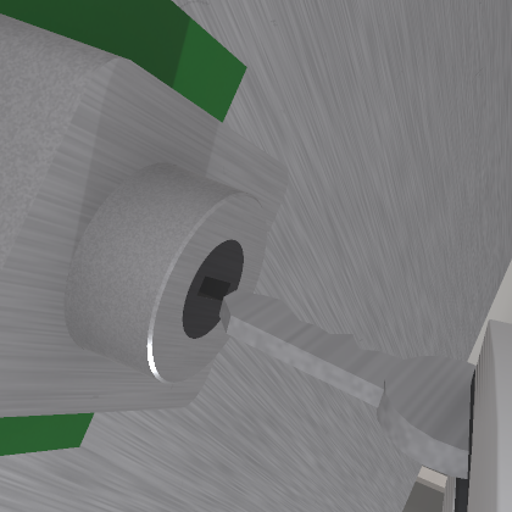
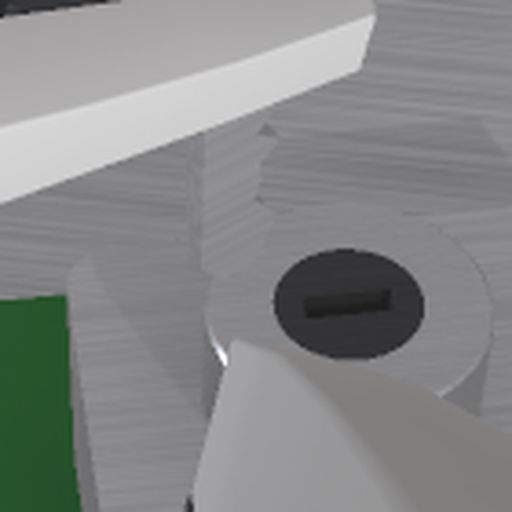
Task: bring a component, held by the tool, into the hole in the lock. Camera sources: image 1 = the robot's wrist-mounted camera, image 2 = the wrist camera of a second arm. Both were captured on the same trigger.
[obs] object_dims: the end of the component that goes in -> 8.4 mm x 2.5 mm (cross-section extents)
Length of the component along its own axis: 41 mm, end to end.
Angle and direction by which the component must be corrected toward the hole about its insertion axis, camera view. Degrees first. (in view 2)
26.2° clockwise
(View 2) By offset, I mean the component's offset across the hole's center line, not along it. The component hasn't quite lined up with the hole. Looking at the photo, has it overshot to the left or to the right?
It has overshot to the left.
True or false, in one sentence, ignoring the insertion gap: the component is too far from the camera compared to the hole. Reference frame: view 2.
False, it is not too far from the camera.
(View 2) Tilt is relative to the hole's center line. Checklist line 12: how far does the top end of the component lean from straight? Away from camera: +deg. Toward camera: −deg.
-3.3°
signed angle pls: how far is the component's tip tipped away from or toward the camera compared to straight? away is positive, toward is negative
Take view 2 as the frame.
+3.3°
